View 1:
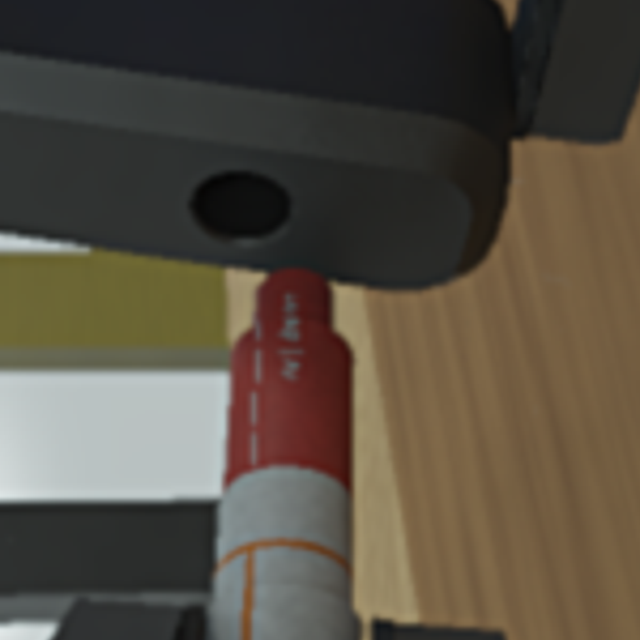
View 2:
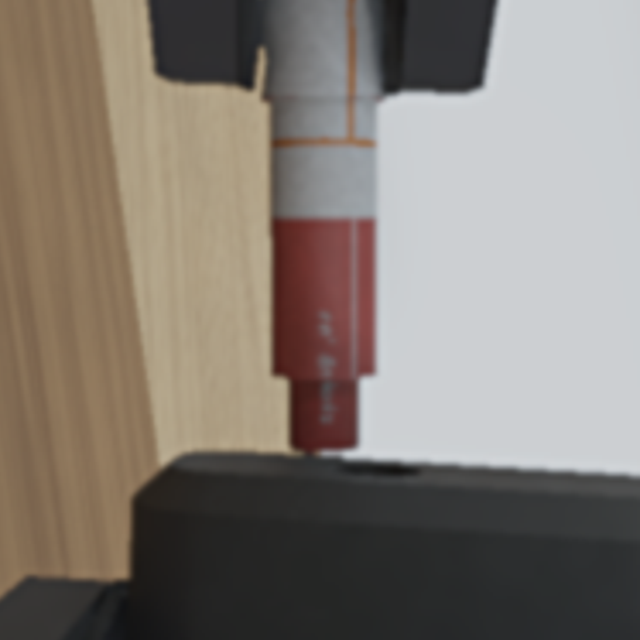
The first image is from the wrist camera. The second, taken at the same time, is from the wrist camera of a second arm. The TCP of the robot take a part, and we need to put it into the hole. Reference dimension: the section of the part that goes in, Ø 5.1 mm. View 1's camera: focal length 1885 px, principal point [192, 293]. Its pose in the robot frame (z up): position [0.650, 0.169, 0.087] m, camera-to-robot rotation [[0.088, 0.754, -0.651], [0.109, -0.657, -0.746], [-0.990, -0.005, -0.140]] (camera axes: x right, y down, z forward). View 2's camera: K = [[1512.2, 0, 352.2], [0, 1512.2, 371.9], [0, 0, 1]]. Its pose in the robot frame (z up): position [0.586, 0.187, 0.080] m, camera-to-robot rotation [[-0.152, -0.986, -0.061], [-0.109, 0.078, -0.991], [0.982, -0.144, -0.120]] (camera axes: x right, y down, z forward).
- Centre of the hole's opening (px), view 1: [241, 209]
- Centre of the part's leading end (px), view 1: [294, 295]
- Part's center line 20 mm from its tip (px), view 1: [285, 565]
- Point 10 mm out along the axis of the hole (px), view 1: [225, 335]
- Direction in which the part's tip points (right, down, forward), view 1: [0.06, -0.74, 0.67]
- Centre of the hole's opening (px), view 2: [374, 469]
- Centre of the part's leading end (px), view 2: [324, 448]
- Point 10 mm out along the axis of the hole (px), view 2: [381, 317]
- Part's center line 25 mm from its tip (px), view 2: [323, 88]
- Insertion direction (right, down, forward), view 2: [-0.05, 1.00, 0.08]
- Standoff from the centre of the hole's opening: 0 mm
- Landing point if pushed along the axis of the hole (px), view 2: [324, 452]
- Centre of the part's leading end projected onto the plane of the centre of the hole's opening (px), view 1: [295, 292]

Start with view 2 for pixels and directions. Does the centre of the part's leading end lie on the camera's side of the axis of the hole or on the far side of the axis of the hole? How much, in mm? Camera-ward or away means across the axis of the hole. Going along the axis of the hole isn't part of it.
Far side, 7 mm

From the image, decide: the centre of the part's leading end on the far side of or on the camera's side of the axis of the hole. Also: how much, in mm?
Far side, 7 mm

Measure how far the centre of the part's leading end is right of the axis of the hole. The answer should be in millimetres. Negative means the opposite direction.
-3

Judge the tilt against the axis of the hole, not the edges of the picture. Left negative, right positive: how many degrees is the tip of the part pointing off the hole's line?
3°

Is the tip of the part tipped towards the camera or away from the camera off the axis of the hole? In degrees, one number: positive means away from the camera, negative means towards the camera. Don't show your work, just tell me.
0
